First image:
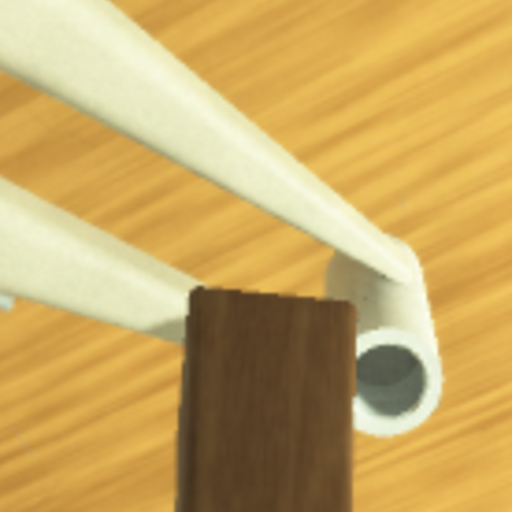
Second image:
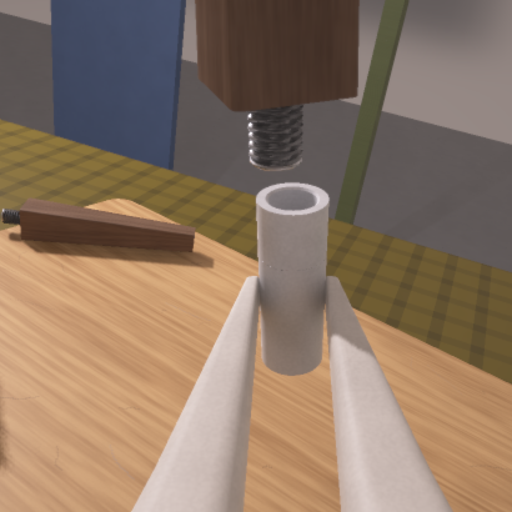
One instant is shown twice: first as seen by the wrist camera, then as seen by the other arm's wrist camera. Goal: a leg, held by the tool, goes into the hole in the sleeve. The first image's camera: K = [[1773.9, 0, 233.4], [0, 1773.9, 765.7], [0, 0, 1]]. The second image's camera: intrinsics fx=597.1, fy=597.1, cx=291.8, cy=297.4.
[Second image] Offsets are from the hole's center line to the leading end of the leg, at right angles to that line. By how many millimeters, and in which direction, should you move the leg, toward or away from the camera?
21.8 mm away from the camera

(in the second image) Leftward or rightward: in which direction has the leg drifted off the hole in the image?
Leftward

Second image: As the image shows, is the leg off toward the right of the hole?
No
